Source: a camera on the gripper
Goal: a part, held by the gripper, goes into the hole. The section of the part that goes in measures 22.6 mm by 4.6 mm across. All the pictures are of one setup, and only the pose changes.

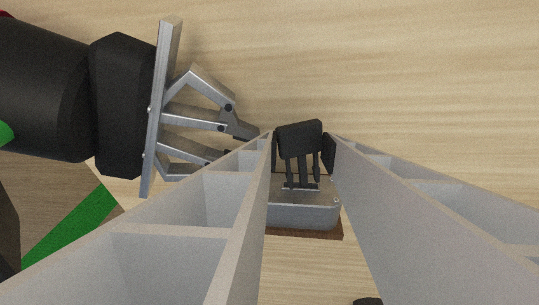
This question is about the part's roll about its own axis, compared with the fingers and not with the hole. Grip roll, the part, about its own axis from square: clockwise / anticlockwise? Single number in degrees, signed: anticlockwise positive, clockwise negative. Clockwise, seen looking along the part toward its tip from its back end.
+15
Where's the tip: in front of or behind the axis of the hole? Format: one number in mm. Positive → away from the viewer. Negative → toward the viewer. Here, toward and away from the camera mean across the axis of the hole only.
-1.3
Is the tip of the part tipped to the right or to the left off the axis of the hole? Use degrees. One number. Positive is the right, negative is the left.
+8
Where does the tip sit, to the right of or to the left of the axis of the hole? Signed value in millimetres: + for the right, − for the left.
+2.1
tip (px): [303, 184]
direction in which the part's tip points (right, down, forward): [0.15, 0.87, 0.46]

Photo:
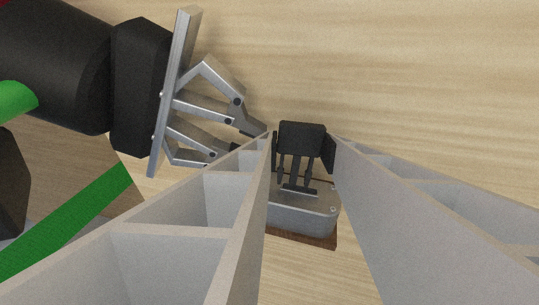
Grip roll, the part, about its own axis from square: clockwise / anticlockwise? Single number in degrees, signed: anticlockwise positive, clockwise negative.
0
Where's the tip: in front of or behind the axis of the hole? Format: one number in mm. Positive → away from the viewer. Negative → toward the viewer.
+0.3
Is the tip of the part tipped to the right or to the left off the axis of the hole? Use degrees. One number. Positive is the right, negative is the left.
-2
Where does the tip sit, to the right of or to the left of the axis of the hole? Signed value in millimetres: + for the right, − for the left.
-5.3
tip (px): [292, 183]
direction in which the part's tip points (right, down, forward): [-0.09, 0.87, 0.48]

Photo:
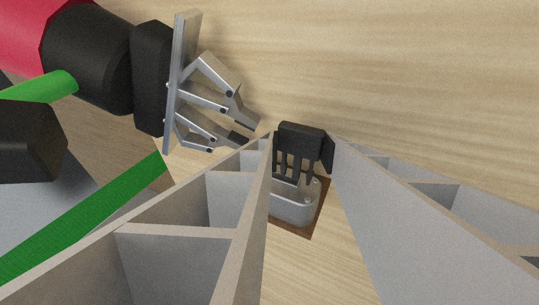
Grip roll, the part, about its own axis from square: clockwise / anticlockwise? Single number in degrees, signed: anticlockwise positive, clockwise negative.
-21
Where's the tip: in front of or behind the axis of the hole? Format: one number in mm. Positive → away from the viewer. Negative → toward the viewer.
-3.6
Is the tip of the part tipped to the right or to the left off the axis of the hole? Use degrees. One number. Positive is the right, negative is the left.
-1
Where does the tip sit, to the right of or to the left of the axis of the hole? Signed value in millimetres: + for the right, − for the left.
+9.1
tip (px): [295, 179]
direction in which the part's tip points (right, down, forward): [0.00, 0.76, 0.65]

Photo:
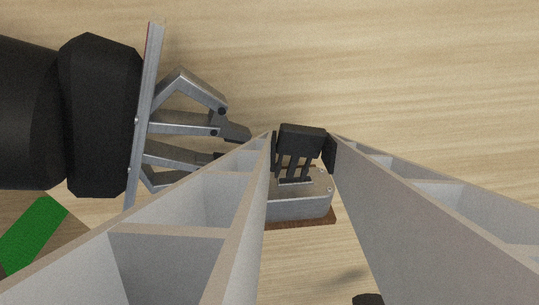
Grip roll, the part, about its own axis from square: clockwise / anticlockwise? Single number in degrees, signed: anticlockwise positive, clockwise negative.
+1
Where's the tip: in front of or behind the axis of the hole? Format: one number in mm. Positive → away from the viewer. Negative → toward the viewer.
-1.8
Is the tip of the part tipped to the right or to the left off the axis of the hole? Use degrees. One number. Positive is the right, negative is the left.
-8
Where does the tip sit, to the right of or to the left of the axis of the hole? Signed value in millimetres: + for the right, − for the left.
-4.5
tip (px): [288, 177]
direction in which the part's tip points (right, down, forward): [-0.13, 0.72, 0.68]

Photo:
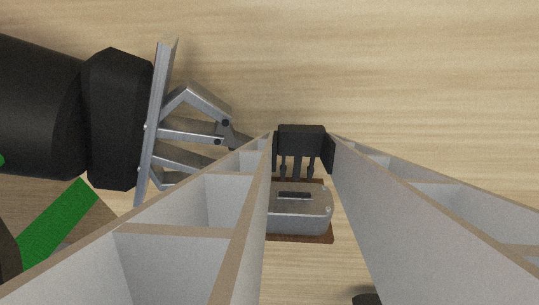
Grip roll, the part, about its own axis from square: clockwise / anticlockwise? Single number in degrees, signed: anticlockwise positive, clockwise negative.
0
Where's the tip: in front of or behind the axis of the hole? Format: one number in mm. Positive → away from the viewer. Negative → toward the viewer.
+4.4
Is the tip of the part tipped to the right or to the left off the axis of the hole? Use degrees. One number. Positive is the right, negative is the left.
0
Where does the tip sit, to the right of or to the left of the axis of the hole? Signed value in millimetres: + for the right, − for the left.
-0.6
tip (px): [295, 179]
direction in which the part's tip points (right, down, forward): [0.00, 0.76, 0.65]

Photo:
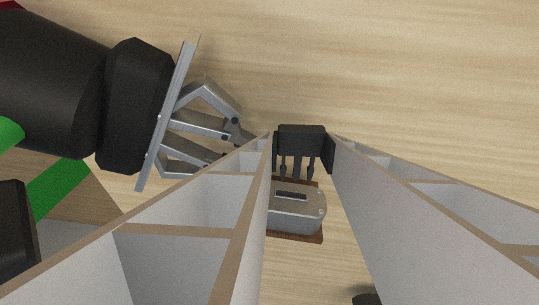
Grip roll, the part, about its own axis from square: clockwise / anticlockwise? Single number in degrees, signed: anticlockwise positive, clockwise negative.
0
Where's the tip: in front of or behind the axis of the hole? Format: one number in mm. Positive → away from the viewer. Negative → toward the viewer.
-0.2
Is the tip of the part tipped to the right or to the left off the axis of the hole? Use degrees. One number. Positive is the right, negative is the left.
+6
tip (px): [295, 179]
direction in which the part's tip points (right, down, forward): [0.00, 0.76, 0.65]

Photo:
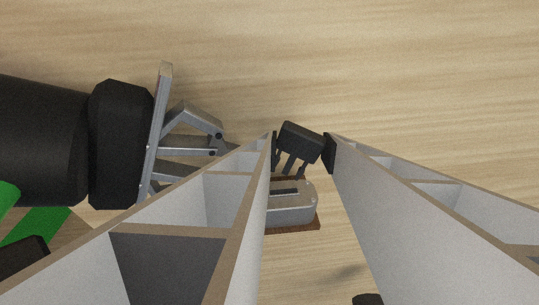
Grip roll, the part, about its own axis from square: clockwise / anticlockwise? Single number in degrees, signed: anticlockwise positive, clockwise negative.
-19
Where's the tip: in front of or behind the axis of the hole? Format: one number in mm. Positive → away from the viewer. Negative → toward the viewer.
-4.9
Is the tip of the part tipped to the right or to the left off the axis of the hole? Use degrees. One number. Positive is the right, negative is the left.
-13
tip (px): [284, 172]
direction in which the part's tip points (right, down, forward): [-0.21, 0.60, 0.77]

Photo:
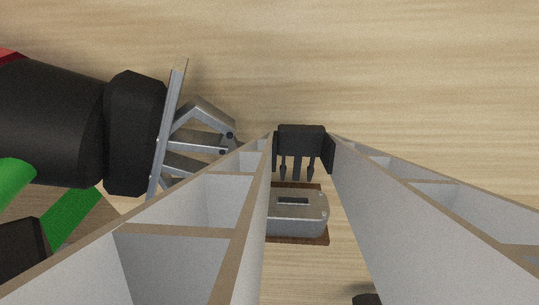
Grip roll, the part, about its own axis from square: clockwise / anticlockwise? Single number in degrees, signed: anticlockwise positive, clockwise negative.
0
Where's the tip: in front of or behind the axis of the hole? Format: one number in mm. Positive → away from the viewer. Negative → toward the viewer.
0.0
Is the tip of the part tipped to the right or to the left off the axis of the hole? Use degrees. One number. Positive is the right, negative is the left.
0
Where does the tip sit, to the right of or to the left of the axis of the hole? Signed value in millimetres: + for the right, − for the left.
0.0
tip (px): [295, 179]
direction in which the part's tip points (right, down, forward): [0.00, 0.76, 0.65]
